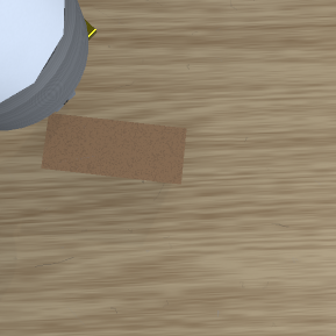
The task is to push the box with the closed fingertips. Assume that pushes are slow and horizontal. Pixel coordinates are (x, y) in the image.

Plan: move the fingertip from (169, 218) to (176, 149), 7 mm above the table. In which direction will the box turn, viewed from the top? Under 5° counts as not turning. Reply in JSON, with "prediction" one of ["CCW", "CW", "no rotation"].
{"prediction": "CCW"}
